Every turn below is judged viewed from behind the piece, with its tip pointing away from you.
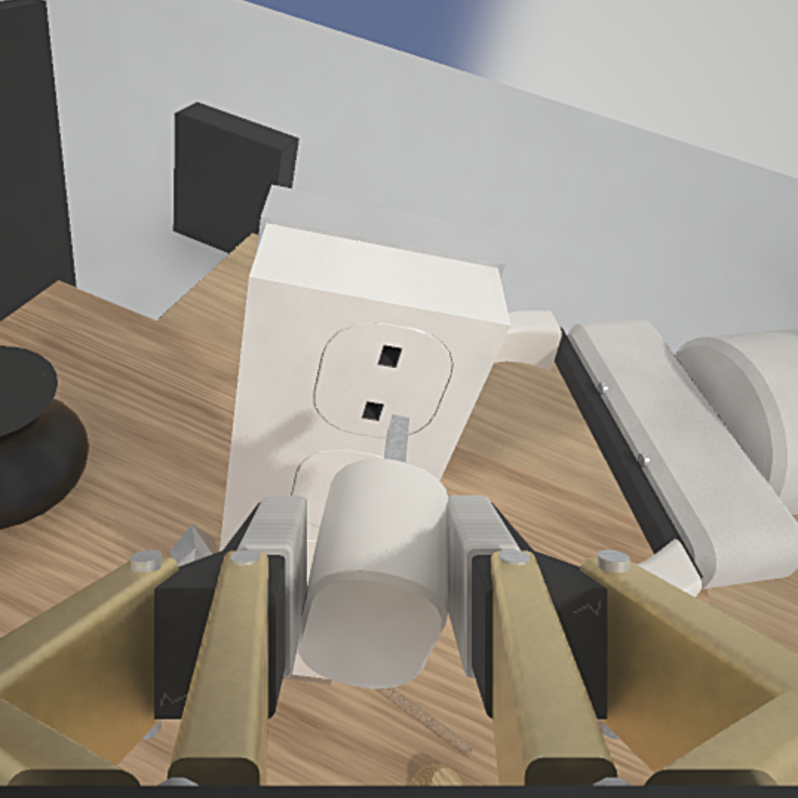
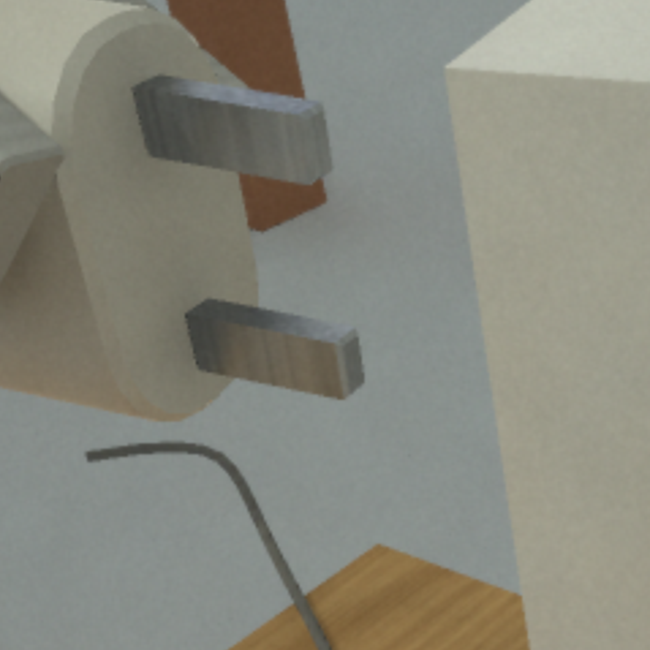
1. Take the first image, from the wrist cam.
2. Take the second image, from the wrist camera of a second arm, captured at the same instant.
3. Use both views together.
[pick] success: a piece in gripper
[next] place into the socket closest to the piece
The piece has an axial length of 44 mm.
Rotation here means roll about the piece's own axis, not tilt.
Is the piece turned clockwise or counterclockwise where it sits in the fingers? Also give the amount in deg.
11° clockwise
